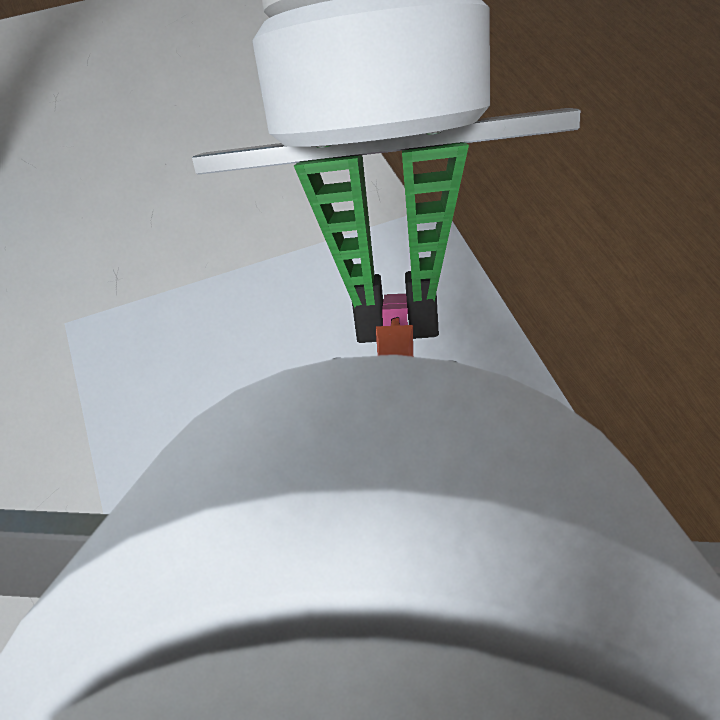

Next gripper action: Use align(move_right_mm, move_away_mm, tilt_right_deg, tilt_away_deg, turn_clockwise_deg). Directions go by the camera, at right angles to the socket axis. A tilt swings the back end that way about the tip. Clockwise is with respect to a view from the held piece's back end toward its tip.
align(0.0, 0.0, 0, 0, 0)
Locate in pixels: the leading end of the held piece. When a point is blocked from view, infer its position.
(395, 324)
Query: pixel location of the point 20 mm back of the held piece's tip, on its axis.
(395, 342)
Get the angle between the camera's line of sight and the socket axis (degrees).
16
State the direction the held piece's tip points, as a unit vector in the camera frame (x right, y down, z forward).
[0.07, -0.35, 0.94]
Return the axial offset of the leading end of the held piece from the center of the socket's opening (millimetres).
0.2
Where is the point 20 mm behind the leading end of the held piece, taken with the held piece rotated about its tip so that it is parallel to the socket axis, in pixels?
(394, 342)
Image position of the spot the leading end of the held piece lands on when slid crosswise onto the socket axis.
(395, 324)
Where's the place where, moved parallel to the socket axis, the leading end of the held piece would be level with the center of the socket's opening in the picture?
(395, 324)
